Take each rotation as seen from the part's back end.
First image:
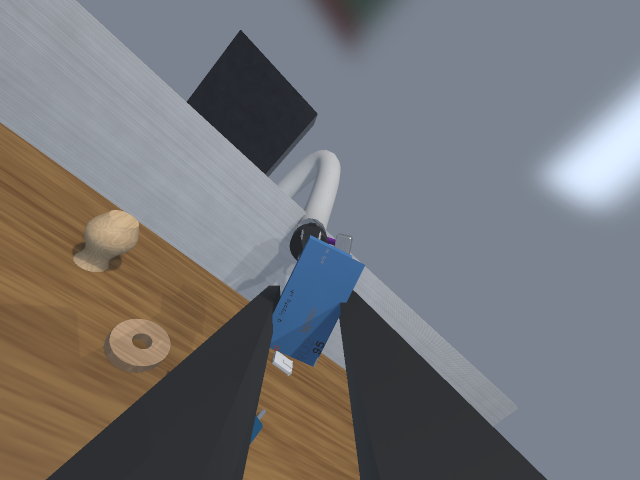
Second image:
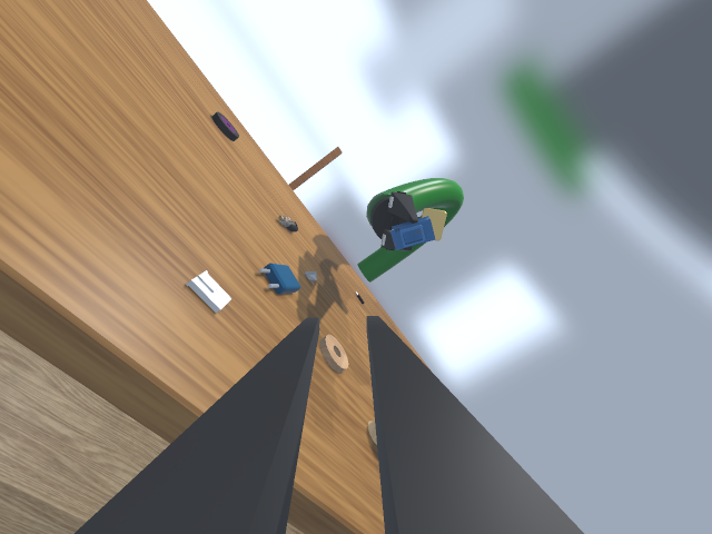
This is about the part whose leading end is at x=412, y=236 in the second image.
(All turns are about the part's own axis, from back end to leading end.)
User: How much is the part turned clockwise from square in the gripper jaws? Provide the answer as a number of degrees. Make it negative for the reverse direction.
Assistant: 27.2
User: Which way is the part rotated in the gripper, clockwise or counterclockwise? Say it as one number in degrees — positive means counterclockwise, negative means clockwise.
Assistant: -27.2
